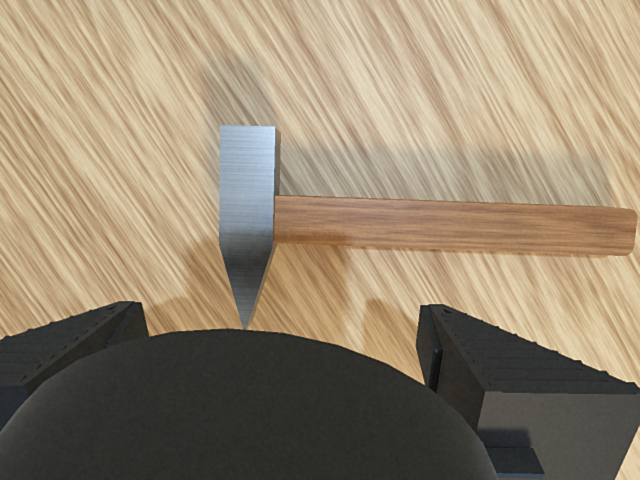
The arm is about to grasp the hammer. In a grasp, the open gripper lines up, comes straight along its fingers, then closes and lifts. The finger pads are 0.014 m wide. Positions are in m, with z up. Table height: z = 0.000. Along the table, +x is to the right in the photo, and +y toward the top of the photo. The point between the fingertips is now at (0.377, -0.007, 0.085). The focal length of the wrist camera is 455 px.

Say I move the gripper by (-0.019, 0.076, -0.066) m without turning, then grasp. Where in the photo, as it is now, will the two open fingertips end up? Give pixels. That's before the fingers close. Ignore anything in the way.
(156, 83) and (341, 83)

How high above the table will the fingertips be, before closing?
0.018 m

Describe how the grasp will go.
The fingers miss it, and close on air.

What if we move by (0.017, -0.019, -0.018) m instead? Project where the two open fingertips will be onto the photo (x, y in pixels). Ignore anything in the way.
(226, 363) and (458, 365)

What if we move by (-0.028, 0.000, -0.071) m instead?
(146, 271) and (317, 272)

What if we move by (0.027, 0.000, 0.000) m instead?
(246, 323) and (519, 326)

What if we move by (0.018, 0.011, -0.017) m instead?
(224, 272) and (465, 274)
